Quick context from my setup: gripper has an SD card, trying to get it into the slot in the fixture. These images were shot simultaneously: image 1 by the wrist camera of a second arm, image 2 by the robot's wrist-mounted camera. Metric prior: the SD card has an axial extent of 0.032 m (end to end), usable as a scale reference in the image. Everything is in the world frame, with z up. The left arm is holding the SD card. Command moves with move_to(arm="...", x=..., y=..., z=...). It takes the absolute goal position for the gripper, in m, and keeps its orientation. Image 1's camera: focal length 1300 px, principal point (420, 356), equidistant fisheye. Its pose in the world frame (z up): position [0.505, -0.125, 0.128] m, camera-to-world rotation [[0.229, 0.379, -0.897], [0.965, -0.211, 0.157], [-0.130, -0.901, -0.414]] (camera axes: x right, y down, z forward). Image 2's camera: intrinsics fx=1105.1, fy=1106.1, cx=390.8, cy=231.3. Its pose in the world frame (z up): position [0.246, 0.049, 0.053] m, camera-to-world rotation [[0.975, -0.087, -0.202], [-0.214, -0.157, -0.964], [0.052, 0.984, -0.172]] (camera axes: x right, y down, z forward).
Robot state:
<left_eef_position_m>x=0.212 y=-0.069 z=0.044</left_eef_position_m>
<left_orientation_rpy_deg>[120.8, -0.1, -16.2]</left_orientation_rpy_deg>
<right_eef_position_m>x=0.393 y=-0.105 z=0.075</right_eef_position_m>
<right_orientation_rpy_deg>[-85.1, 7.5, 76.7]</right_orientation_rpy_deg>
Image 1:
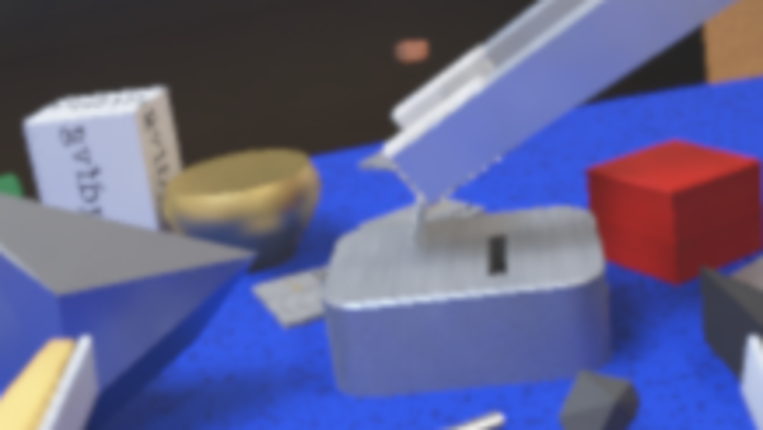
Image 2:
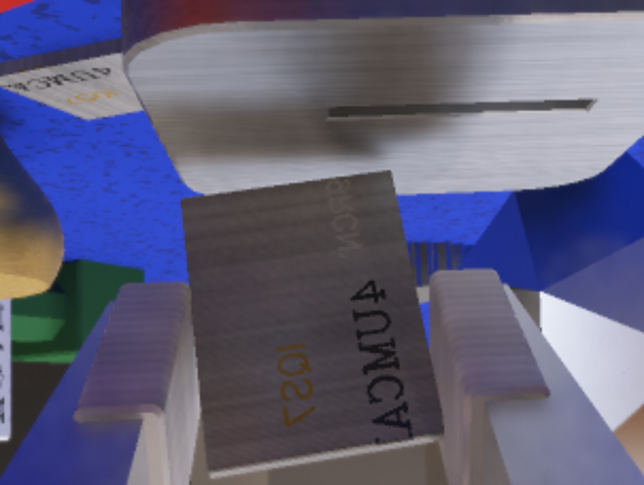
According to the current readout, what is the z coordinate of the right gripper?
0.075 m
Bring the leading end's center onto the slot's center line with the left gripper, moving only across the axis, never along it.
move_to(arm="left", x=0.234, y=-0.055, z=0.044)
